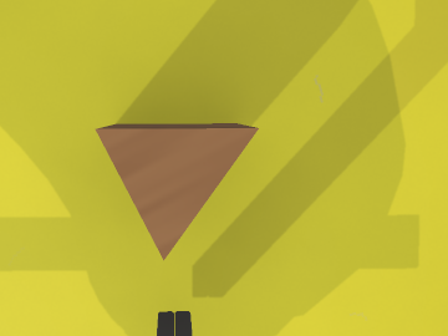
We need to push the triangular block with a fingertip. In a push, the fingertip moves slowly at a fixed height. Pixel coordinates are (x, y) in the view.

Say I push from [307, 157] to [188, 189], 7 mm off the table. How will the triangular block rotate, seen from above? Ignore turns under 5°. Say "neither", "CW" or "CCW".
CW
